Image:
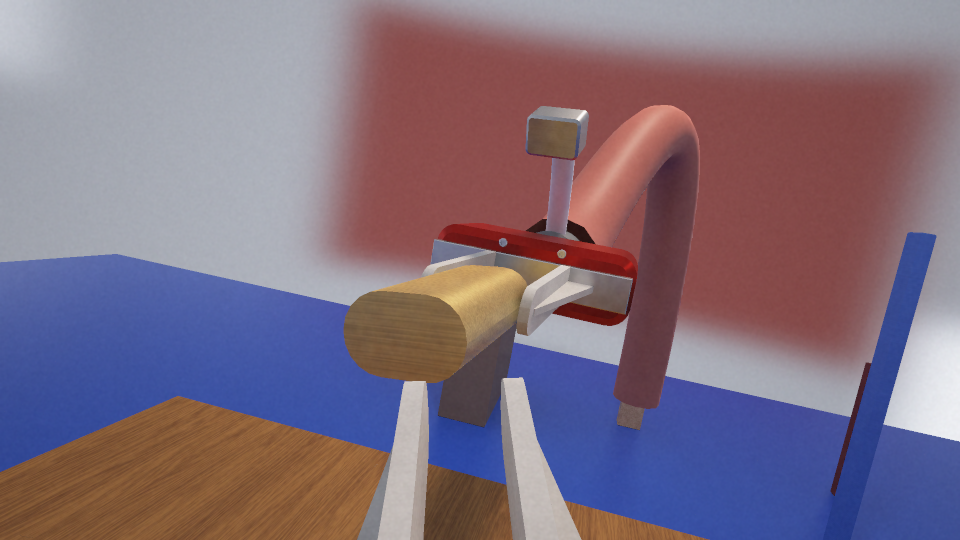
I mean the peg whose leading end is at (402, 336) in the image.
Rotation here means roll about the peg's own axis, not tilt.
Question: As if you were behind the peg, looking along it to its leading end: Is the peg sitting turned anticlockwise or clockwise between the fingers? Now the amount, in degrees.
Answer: Clockwise, 8°

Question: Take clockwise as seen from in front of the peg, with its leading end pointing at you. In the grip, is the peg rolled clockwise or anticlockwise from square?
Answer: Anticlockwise

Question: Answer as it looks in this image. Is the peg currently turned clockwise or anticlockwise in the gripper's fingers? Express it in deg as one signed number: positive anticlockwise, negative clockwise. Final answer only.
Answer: 8
